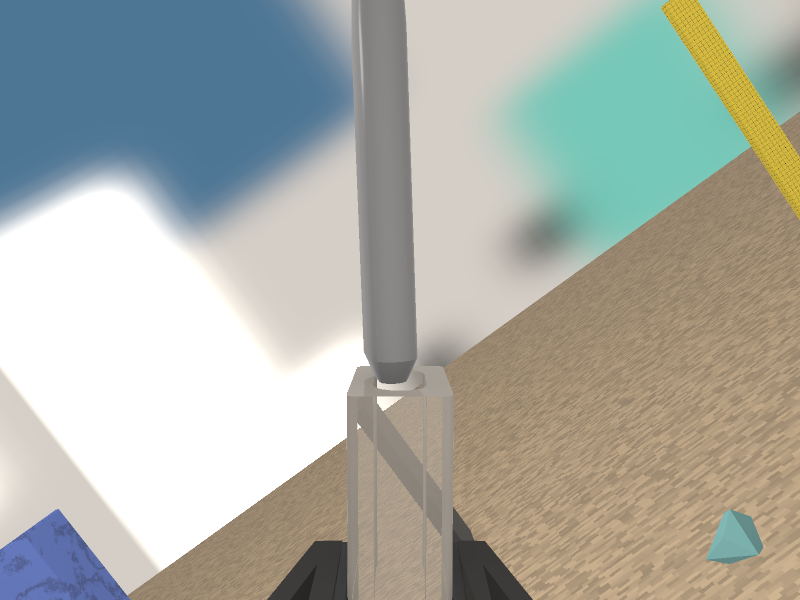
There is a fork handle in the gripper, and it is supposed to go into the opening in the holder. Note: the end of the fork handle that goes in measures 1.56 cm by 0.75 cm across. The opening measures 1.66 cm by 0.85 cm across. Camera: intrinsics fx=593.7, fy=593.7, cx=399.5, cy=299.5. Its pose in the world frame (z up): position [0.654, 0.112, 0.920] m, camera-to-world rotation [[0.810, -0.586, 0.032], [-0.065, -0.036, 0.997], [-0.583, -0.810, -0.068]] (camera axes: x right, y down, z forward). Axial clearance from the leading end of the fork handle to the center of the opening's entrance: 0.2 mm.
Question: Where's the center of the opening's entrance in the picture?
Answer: (399, 379)
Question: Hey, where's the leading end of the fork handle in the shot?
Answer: (390, 377)
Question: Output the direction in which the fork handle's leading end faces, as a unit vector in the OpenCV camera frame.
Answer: [0.04, 1.00, 0.08]
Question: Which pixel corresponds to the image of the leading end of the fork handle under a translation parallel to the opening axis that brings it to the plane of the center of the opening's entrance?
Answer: (390, 379)
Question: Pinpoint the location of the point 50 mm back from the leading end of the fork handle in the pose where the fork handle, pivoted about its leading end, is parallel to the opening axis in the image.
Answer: (390, 69)
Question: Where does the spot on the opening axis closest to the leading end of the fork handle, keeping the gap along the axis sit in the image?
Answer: (399, 378)
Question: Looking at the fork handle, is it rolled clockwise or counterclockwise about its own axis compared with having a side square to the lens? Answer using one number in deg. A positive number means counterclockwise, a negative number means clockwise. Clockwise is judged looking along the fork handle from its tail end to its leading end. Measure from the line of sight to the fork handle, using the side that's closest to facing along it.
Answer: 9.7
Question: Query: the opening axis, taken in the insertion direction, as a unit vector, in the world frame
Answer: [-0.58, 0.04, -0.81]
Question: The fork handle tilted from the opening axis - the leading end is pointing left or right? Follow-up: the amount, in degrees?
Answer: Right, 2.0 deg
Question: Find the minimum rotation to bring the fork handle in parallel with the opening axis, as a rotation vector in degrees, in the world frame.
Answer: [0, 2, 0]
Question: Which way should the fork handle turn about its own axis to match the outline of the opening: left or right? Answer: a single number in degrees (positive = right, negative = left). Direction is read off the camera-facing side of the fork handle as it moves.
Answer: -11.1
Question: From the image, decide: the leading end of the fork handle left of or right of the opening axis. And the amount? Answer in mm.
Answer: Left, 2 mm
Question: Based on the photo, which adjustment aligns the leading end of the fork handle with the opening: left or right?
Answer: Right
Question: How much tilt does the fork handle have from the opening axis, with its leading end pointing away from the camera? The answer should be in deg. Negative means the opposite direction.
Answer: 0.0
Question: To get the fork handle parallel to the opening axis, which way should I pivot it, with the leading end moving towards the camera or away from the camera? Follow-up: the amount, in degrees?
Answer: 0.0 deg
